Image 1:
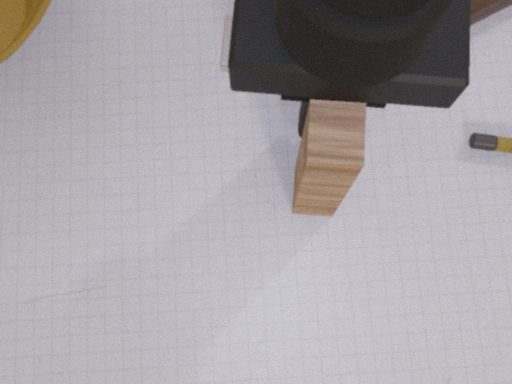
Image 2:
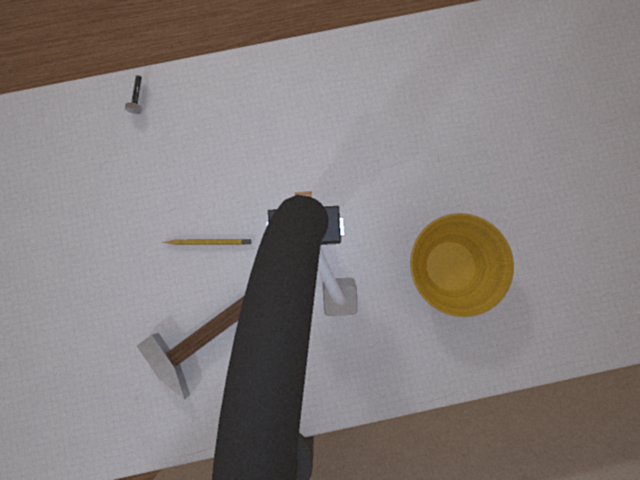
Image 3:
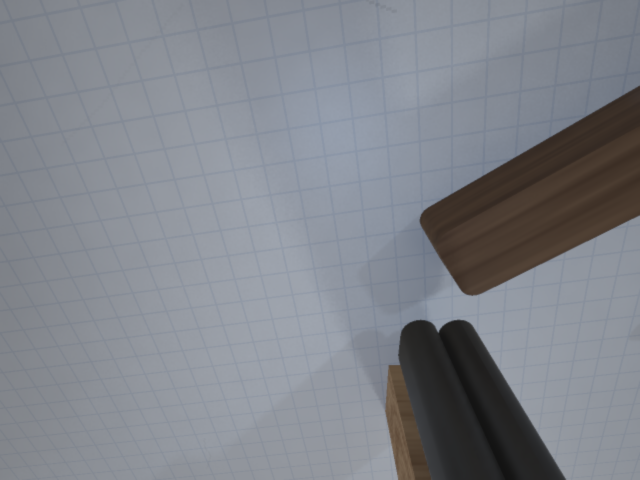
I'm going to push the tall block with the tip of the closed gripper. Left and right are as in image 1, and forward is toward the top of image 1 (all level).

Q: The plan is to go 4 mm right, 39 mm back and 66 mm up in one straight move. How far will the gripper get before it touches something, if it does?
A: About 21 mm
